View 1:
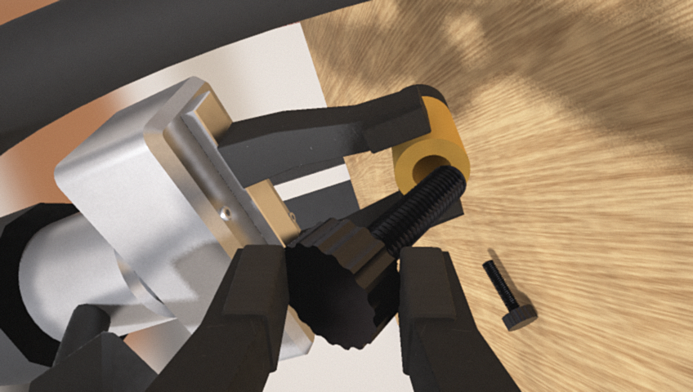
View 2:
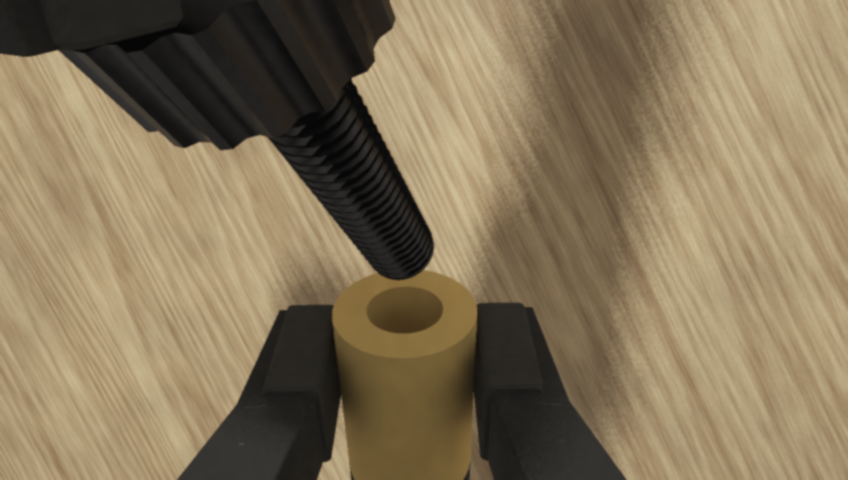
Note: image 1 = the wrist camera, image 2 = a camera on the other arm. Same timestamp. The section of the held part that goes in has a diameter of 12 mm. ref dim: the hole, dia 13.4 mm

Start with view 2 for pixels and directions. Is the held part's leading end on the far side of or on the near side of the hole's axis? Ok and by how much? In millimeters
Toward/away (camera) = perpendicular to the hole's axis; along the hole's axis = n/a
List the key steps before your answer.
View 2: tip at [402, 250], hole at [404, 308]
View 1: tip at [449, 181], hole at [432, 172]
Let g be the gap along the axis, d the offset away from view 2's camera, and s the offset to the right in view 2
s ≈ -0.1 mm
In view 2 it looks 10.1 mm out along the axis: 0.79 g + 0.61 d = 10.1
In view 1 it looks 4.6 mm across the axis (right is positive): 0.98 d + 0.17 s = 4.6
Solving: g = 9.1 mm, d = 4.7 mm
Answer: far side, 4.7 mm

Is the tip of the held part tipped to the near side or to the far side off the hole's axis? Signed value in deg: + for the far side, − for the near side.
32
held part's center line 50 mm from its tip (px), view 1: [357, 266]
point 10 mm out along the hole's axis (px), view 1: [436, 188]
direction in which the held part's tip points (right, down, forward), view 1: [0.60, -0.44, 0.67]
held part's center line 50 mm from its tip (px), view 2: [264, 38]
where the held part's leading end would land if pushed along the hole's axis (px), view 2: [403, 292]
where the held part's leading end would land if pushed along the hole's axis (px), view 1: [445, 167]
